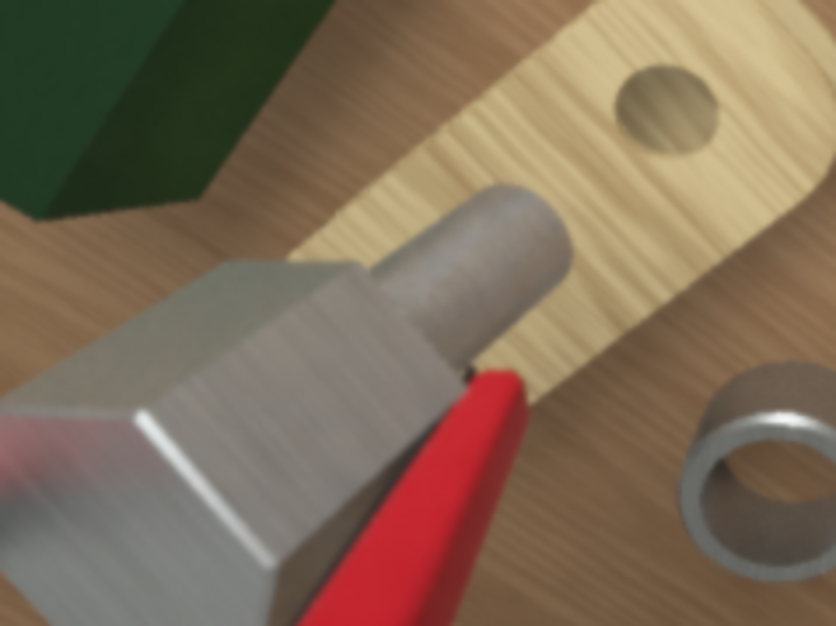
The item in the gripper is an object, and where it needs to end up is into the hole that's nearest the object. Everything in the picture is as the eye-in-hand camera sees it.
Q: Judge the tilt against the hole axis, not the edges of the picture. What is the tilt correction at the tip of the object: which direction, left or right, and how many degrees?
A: Left, 15°

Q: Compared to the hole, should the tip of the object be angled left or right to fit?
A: Left.

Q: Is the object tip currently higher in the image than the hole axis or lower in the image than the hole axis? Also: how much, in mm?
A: higher, 0.4 mm

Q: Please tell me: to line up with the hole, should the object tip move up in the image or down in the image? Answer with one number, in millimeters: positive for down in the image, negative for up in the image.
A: 0.4

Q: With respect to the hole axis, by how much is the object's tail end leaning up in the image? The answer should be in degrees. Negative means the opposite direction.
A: -1

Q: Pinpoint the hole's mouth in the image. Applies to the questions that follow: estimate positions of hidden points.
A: (667, 112)

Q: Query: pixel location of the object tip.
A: (528, 230)

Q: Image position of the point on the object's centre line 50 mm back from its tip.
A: (126, 549)

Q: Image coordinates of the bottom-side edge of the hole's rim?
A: (671, 160)

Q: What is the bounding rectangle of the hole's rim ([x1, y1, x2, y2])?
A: [614, 64, 719, 160]

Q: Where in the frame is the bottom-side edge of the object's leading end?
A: (534, 269)

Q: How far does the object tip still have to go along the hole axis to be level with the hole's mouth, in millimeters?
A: 34.2 mm

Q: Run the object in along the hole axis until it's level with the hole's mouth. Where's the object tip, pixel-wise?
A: (619, 111)
